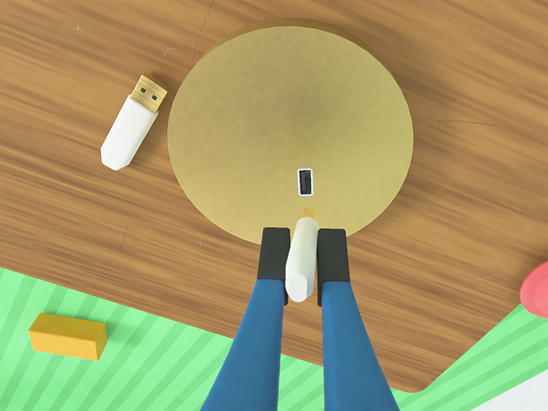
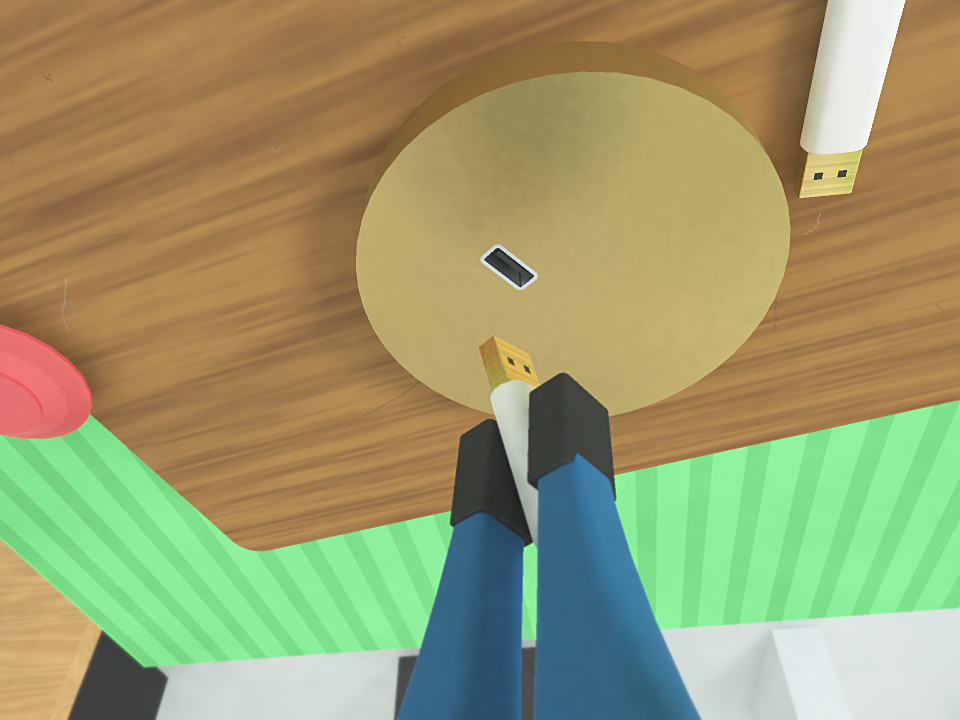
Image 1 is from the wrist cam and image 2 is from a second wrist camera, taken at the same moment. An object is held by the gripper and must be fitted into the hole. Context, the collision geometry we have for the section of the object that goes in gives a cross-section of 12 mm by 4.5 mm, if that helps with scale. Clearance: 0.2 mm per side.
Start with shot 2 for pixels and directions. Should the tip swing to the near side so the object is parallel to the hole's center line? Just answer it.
No
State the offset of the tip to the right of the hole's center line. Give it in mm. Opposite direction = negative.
-1.9
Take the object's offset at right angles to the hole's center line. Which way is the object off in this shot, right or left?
It's off to the left.
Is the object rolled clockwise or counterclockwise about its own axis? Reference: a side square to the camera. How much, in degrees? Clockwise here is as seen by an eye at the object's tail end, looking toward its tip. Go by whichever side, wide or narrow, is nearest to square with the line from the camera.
30 deg counterclockwise
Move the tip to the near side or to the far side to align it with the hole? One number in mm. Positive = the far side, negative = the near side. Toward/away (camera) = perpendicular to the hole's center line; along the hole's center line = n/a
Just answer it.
-0.3
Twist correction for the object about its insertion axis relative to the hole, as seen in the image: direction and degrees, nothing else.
counterclockwise 3°
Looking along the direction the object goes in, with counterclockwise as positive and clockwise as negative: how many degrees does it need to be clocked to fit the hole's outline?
3°
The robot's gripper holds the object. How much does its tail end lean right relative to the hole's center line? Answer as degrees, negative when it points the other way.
13
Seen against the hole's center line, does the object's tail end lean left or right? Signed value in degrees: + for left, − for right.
-13
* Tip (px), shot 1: (309, 222)
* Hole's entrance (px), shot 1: (305, 182)
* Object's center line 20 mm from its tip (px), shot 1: (305, 244)
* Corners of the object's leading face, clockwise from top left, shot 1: (303, 207), (315, 208), (314, 237), (302, 236)
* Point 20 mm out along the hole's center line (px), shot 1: (305, 208)
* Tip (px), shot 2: (504, 350)
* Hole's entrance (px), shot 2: (509, 267)
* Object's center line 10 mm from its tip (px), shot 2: (516, 387)
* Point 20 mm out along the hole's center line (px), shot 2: (511, 323)
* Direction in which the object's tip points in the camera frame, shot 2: [-0.23, -0.77, 0.59]
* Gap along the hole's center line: 28.1 mm
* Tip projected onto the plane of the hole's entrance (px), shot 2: (501, 269)
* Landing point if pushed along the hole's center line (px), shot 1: (309, 184)
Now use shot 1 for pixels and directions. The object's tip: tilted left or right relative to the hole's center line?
Right
